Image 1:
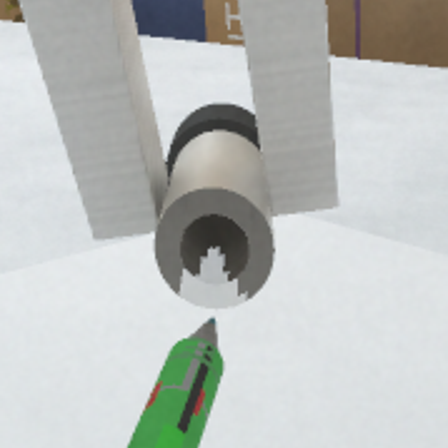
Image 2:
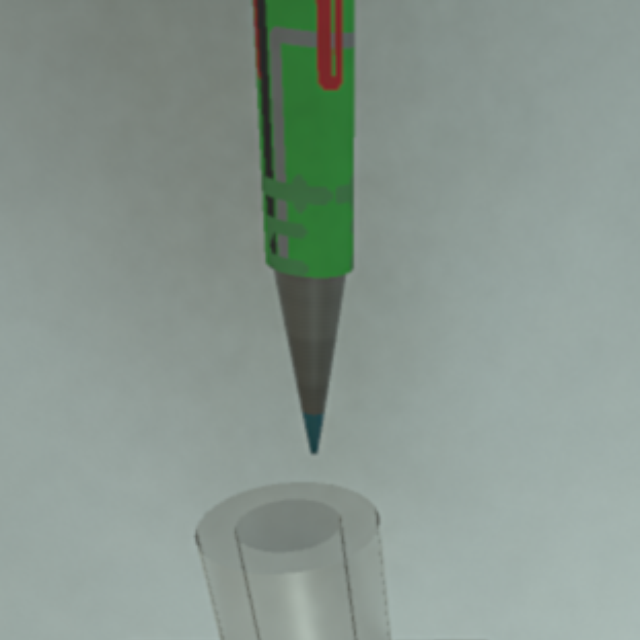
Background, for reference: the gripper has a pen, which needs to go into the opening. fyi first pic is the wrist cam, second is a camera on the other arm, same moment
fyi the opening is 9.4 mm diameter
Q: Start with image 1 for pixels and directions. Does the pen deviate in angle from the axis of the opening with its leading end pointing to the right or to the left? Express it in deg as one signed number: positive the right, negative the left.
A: 6
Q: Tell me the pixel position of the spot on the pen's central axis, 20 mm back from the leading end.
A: [191, 375]
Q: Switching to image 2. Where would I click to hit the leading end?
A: [314, 452]
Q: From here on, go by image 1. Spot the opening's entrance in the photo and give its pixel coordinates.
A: [214, 250]
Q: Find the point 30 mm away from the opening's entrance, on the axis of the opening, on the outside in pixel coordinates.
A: [207, 319]
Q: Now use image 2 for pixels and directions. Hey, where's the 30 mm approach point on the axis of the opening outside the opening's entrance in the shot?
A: [220, 131]
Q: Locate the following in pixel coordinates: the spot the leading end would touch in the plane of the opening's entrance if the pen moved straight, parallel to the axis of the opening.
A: [317, 479]
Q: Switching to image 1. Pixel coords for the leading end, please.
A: [213, 319]
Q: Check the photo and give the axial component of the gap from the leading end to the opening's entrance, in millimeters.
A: 2.7
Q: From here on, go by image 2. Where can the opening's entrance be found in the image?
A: [288, 524]
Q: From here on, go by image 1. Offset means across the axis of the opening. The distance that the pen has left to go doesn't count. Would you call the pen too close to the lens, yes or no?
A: No
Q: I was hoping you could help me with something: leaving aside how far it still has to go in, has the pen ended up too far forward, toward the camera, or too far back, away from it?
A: back
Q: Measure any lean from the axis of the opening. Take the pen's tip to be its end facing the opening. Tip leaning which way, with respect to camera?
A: Toward the camera.
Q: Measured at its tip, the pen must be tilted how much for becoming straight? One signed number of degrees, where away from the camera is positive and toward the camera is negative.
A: +3°
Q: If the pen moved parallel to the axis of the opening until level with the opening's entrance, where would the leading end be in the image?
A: [213, 313]
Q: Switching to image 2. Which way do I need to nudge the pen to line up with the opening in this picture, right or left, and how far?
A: Left, 3.3 mm
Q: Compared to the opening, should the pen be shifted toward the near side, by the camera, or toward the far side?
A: Toward the near side, 8.0 mm.
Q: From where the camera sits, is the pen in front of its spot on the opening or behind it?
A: behind
